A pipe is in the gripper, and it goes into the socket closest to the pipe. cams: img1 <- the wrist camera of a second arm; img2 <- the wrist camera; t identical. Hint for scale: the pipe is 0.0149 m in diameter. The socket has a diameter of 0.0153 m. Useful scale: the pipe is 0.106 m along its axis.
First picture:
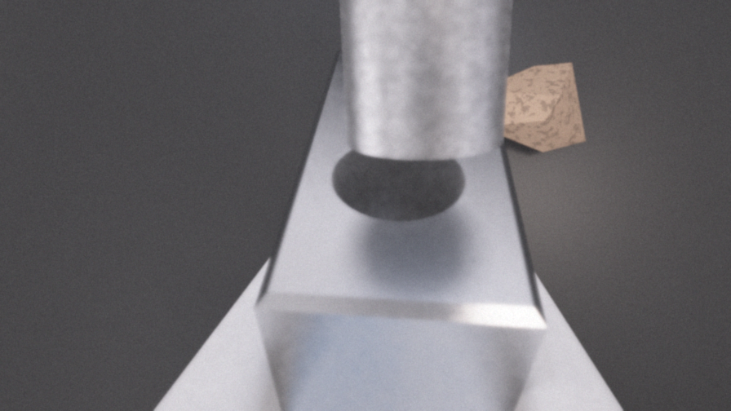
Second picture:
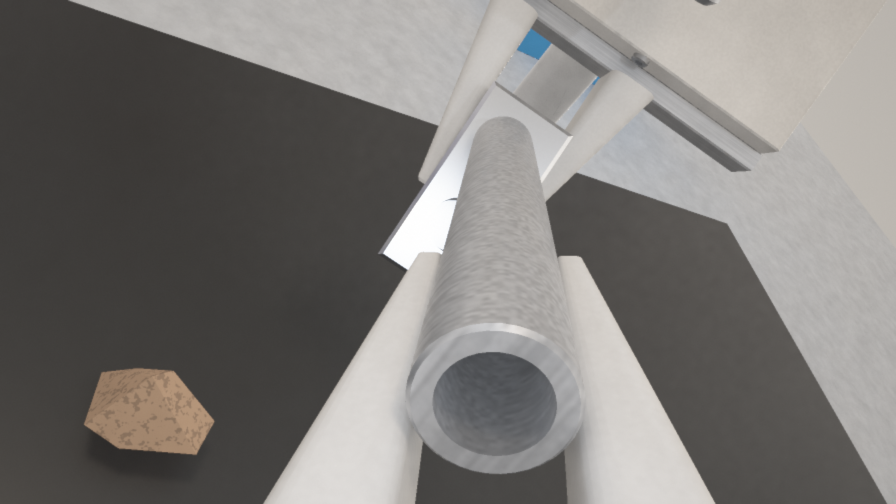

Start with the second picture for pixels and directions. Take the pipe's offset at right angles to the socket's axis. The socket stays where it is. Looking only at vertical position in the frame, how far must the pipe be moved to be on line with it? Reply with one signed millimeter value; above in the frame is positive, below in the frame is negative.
-4.7 mm

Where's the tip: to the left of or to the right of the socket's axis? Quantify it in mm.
0.3 mm right

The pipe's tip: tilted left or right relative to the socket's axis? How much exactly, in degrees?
9° right

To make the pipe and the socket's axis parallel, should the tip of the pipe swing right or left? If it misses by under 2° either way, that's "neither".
left

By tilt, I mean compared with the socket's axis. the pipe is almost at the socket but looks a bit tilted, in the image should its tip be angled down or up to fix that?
its tip should be angled down.

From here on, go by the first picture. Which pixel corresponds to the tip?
(423, 139)

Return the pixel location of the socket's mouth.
(398, 176)

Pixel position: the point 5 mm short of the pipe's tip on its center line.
(424, 87)

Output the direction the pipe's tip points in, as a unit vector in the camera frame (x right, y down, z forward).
[0.04, 0.94, 0.35]

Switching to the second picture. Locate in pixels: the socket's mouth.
(496, 168)

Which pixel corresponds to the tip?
(502, 146)

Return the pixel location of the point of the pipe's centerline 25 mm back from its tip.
(501, 170)

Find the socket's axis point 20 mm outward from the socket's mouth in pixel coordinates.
(509, 160)

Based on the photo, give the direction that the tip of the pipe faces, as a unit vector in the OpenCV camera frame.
[0.09, -0.36, 0.93]

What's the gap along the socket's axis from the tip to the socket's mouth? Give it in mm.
7.7 mm

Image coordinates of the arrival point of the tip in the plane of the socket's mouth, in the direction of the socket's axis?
(498, 150)

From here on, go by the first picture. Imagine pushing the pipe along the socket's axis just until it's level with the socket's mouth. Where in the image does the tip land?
(419, 200)

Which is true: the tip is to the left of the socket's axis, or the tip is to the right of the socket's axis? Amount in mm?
2.5 mm right
